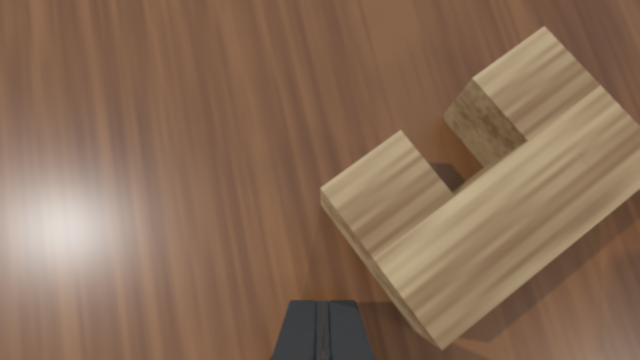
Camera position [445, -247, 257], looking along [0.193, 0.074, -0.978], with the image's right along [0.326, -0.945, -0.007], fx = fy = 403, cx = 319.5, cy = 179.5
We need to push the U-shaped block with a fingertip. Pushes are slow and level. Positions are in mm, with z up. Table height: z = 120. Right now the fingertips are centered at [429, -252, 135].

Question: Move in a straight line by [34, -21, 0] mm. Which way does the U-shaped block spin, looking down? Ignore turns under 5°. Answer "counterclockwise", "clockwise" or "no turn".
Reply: no turn
